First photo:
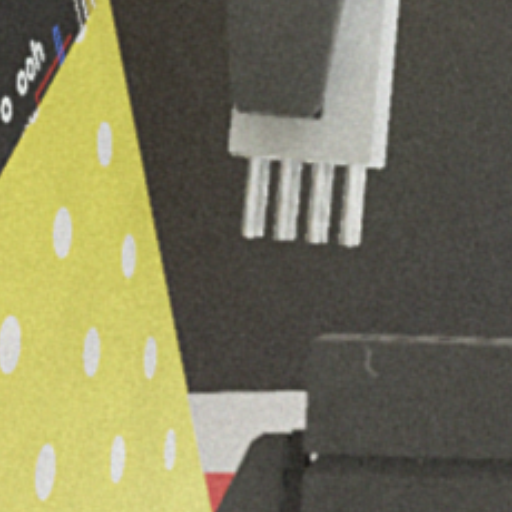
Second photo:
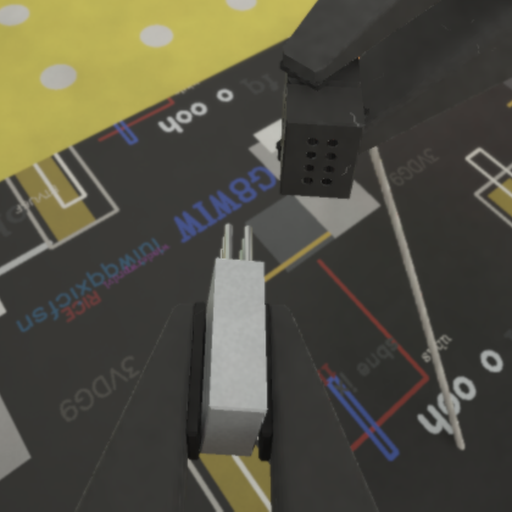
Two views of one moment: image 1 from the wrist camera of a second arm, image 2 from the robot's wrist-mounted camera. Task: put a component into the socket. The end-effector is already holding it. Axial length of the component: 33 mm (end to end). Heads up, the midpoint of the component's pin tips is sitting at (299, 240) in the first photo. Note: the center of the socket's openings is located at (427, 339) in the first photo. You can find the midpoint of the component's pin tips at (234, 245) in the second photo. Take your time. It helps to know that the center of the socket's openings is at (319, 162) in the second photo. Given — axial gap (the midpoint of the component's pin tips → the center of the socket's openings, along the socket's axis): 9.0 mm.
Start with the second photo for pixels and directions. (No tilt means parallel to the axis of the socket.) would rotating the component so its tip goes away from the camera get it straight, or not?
no

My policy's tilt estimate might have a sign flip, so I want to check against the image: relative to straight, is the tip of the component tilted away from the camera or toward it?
The tip is tilted away from the camera.

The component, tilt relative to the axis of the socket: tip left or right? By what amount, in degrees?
4° left

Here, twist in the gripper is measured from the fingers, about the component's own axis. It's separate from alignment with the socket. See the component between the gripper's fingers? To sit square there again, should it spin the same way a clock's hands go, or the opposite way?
It should spin the opposite way to a clock's hands, by 7°.

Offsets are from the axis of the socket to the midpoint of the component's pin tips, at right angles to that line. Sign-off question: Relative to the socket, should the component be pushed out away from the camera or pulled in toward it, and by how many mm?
In toward the camera, 13 mm

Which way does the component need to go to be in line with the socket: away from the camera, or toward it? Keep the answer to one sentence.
It needs to go toward the camera.

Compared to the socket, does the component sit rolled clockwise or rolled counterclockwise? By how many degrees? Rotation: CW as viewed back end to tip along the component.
7° clockwise
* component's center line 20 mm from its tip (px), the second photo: (233, 349)
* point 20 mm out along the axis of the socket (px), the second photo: (322, 261)
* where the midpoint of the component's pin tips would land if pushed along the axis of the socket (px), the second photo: (238, 205)
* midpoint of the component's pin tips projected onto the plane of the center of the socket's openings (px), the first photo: (295, 329)

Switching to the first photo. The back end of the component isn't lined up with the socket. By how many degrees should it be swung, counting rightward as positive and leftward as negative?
-3°
